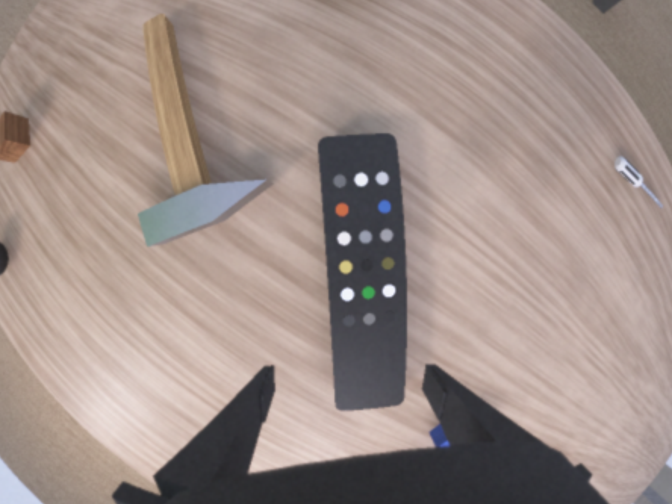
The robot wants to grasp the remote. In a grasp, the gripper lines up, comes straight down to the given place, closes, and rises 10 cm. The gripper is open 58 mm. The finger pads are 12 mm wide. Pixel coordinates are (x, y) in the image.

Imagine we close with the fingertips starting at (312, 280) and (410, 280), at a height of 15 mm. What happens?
It's held firmly, and lifts cleanly.
